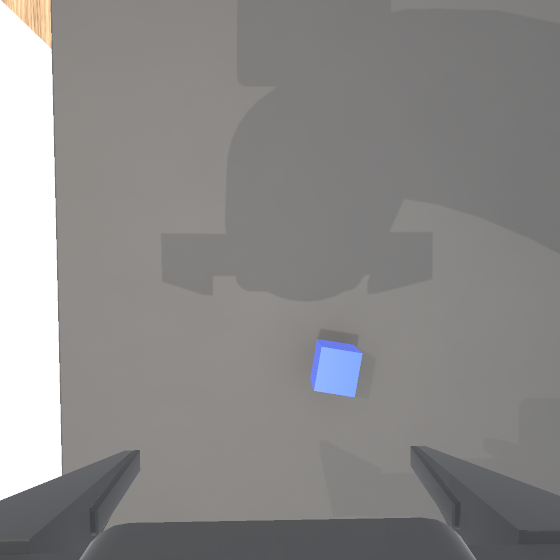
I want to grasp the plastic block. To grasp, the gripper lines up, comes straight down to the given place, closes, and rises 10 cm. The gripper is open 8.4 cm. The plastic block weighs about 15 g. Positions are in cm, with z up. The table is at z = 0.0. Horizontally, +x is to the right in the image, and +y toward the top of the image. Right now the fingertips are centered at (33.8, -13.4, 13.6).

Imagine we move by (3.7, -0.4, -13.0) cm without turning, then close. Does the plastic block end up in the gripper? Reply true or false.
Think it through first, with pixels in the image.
Open fingertips: (267, 362) and (395, 360)
Their height above the table: 0.6 cm
Way in: clear.
The fingers overlap it by 1.8 cm from their tips.
Width at the pads: 2.6 cm
Once gripped, the pads press on it about 10° from head-on.
Weight: about 15 g
Center of mass: (335, 366), 0.2 cm horizontally from the middle of where it's gripped
The pads can hold that.
Answer: true
